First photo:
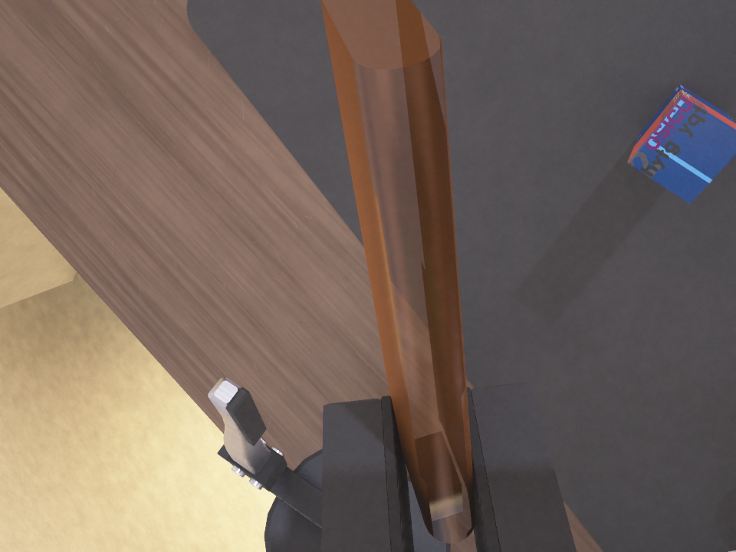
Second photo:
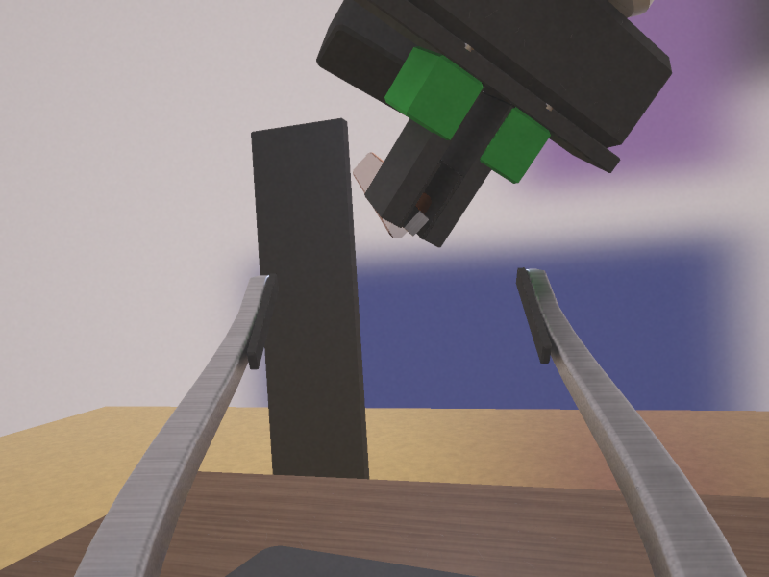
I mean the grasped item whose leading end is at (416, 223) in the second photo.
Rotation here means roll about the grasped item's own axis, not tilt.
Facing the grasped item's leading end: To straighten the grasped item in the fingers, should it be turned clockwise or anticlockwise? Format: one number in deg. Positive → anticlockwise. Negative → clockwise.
+12
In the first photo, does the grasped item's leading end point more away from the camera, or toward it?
Away
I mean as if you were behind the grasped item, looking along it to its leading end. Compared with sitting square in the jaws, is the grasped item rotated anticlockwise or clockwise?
Anticlockwise
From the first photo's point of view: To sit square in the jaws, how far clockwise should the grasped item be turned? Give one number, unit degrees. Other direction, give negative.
+12
